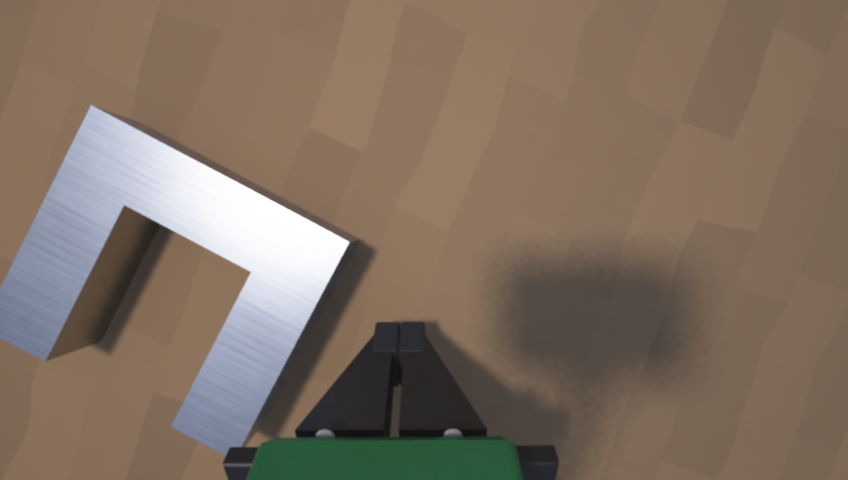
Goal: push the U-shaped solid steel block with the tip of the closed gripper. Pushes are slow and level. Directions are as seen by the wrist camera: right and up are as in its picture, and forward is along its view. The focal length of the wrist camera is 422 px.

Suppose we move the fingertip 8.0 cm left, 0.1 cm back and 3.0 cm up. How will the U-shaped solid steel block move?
It slides along with almost no turn.
